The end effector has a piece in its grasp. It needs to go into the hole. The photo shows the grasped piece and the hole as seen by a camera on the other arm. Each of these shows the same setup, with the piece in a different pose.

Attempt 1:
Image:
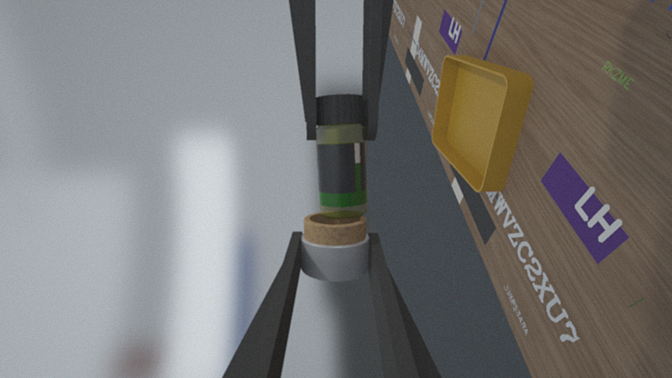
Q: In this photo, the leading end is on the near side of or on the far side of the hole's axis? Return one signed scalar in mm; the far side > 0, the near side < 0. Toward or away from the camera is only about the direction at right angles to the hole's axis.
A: 3.4

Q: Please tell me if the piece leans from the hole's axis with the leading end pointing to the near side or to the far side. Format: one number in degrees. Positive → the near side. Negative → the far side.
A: 0

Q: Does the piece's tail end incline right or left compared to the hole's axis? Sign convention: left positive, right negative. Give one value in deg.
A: 3
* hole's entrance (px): [335, 218]
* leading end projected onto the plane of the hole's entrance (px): [343, 216]

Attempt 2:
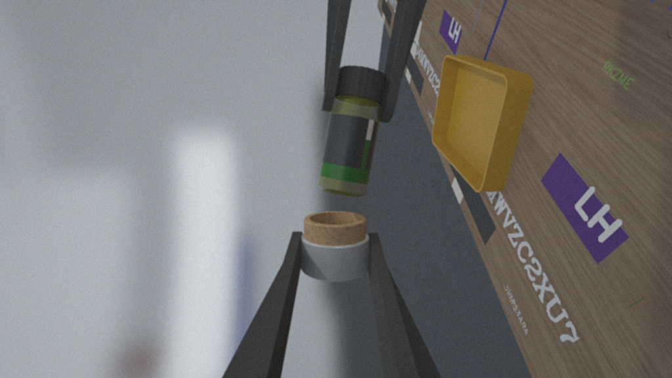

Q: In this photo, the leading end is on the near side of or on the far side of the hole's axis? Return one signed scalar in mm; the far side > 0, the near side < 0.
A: 0.3

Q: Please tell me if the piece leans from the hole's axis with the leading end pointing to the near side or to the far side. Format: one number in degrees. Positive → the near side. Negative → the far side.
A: 4

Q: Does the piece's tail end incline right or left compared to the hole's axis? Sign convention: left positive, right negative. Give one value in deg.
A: -10
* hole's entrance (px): [335, 218]
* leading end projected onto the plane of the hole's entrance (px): [341, 217]

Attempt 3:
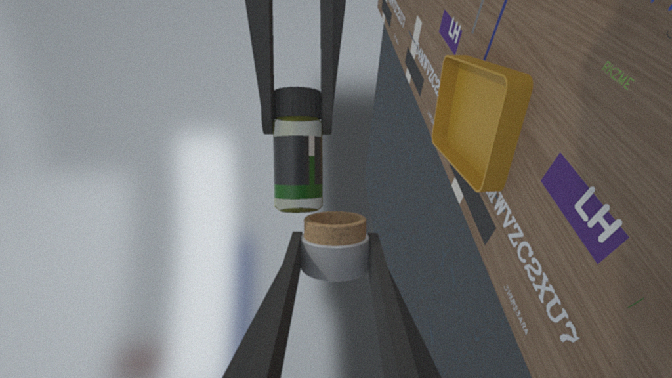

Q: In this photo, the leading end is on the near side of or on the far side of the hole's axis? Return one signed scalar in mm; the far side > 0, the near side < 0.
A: 2.6

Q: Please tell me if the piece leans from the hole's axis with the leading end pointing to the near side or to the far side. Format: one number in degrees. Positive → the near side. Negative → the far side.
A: 5

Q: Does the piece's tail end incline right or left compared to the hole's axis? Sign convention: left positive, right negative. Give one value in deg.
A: 0
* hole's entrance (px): [335, 218]
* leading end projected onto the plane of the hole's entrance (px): [298, 217]

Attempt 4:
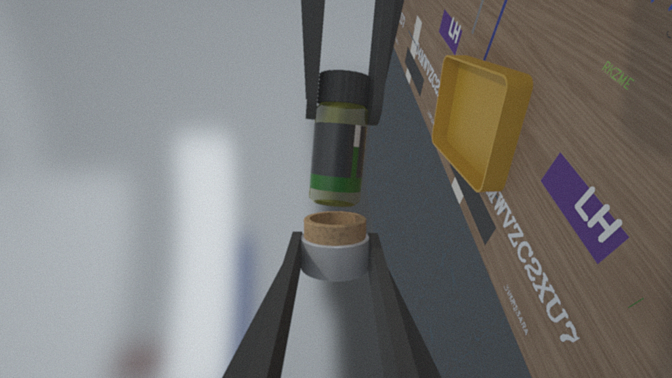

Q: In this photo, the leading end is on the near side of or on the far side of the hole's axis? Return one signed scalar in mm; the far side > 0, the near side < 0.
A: -6.6

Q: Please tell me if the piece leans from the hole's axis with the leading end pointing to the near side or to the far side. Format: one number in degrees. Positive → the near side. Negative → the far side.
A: 2

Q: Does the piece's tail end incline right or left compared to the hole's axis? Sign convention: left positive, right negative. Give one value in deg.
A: -5
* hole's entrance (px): [335, 218]
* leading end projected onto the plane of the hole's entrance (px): [333, 221]

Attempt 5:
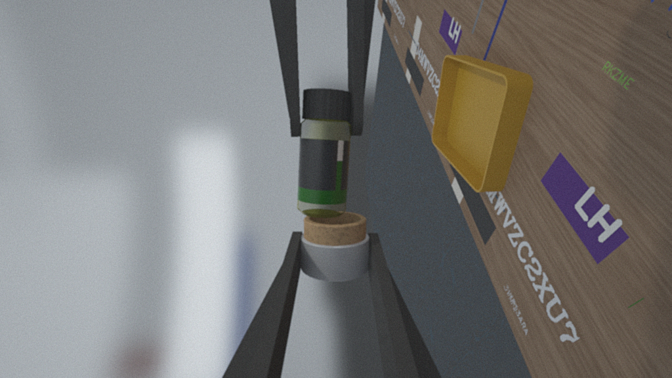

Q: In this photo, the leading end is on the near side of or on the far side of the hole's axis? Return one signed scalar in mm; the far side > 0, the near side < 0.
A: 0.0

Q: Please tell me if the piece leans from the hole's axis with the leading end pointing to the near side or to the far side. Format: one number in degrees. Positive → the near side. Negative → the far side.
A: 0

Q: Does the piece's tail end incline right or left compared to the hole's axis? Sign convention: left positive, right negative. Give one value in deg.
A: -3
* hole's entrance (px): [335, 218]
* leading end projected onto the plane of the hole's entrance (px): [321, 218]

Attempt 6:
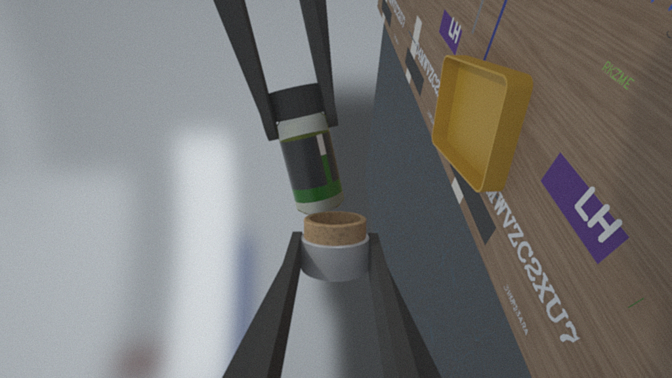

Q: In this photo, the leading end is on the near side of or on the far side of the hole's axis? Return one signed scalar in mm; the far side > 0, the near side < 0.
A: 2.0

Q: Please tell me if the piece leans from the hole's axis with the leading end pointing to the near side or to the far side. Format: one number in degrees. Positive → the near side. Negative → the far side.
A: -6

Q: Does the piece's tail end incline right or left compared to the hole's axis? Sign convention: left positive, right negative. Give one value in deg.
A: 13
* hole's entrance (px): [335, 218]
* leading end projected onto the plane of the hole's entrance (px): [321, 217]

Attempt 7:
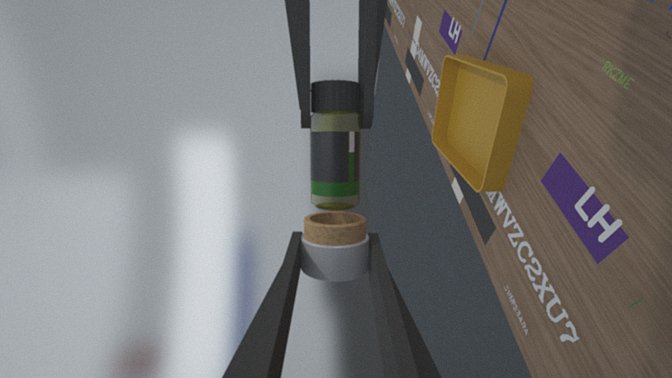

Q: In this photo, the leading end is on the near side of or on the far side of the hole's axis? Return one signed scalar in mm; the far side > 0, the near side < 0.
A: 0.0

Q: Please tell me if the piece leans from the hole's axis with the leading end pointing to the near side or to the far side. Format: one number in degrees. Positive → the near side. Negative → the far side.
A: 0

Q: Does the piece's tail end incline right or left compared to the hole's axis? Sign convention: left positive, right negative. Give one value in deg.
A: 0
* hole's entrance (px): [335, 218]
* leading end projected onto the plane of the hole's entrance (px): [335, 218]

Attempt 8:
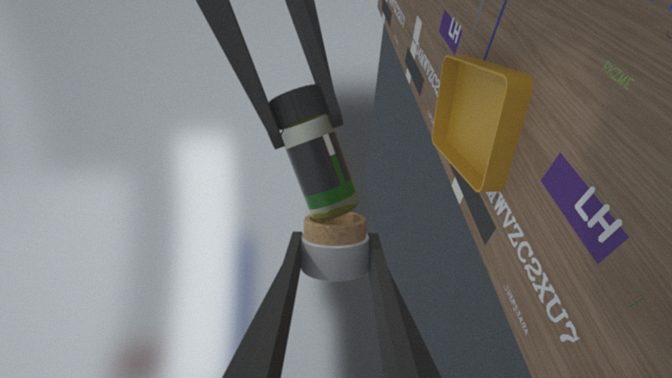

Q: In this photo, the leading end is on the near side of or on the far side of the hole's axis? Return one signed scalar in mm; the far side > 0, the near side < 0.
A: -5.7

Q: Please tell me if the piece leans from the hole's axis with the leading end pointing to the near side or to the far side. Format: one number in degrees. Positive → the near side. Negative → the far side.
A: 0

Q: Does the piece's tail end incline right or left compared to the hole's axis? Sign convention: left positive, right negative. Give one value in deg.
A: 20
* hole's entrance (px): [335, 218]
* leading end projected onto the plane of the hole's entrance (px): [337, 221]
